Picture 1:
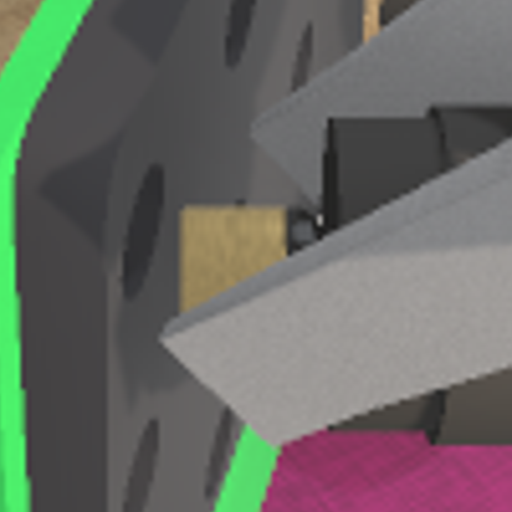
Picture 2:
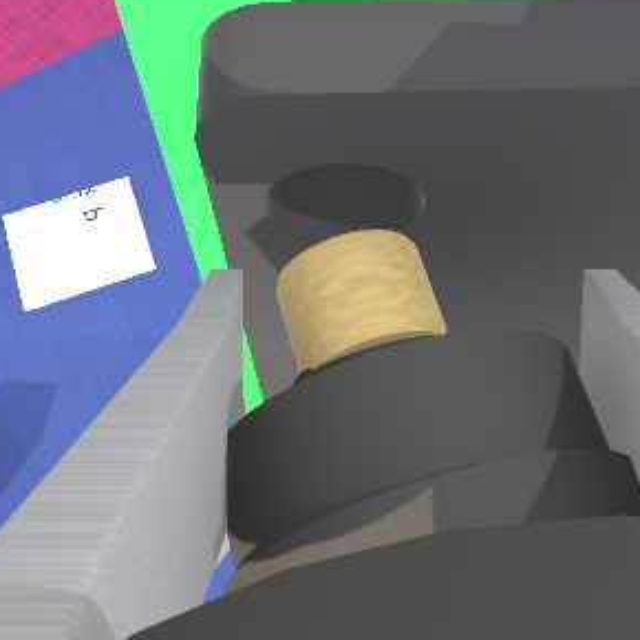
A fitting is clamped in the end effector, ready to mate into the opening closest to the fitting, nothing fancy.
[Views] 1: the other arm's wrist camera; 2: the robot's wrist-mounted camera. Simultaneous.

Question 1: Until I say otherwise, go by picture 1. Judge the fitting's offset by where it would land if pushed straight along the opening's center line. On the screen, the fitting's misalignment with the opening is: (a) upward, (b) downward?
(b) downward

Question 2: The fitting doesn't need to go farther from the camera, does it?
No, it doesn't.

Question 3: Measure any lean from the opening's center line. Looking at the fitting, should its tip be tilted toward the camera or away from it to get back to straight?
away

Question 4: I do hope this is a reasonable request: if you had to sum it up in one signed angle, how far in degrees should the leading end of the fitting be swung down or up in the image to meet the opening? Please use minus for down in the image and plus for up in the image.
+12°

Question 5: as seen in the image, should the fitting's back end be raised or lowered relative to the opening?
it should be lowered.

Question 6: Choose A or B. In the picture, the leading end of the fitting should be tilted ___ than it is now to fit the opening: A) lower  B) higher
B
